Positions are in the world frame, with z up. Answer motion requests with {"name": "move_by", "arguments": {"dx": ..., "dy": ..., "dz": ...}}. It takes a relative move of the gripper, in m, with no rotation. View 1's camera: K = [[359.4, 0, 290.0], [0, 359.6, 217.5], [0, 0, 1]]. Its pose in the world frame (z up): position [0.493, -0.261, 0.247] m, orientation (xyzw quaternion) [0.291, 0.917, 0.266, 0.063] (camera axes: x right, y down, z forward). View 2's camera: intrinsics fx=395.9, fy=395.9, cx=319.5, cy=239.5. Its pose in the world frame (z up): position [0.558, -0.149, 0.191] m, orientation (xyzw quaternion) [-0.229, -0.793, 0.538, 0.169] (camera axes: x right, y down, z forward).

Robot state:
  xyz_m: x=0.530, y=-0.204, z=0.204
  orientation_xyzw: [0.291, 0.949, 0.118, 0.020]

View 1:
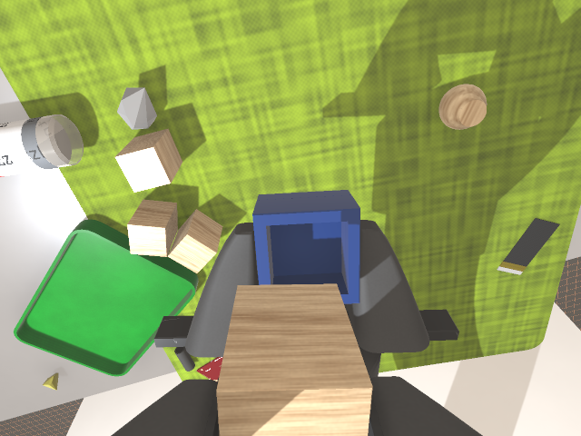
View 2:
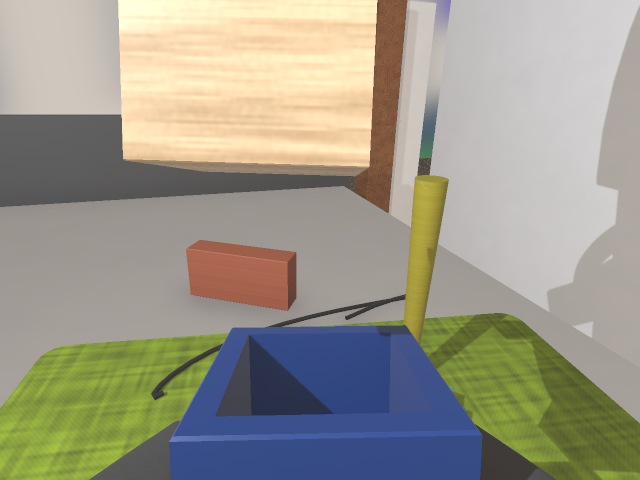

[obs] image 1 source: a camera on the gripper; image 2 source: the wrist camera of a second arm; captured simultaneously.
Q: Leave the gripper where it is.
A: {"name": "move_by", "arguments": {"dx": 0.000, "dy": 0.000, "dz": 0.000}}
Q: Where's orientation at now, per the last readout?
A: [0.291, 0.949, 0.118, 0.020]
